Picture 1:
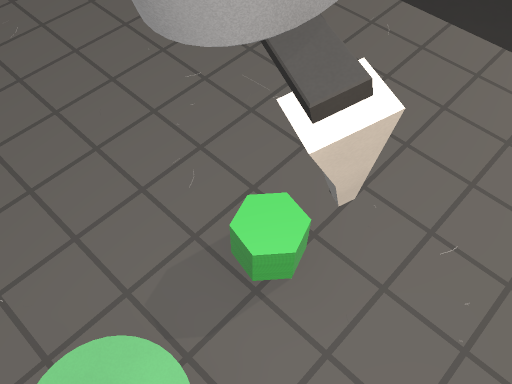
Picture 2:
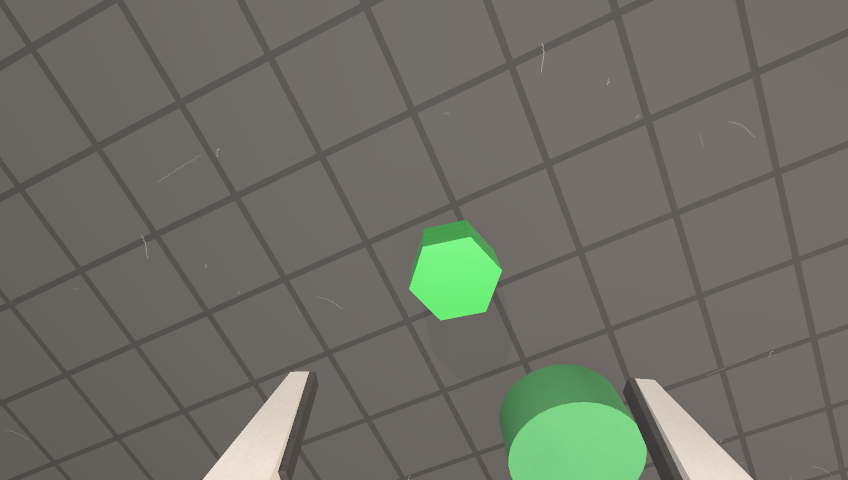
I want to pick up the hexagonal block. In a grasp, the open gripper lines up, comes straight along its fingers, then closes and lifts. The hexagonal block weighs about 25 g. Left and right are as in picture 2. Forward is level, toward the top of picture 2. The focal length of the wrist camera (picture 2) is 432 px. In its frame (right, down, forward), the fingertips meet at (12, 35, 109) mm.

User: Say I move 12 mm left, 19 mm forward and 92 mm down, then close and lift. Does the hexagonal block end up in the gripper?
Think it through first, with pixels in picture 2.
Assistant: Open fingertips: (341, 214) and (516, 216)
Their height above the table: 10 mm
Way in: clear.
The fingers overlap it by 19 mm from their tips.
They only catch its edge, so the first finger pushes it aside.
Answer: No.

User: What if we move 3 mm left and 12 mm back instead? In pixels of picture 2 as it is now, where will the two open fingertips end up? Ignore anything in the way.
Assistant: (308, 417) and (604, 424)

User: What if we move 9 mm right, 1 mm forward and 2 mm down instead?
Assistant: (355, 369) and (658, 376)

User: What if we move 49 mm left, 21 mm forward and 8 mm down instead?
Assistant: (129, 285) and (427, 290)
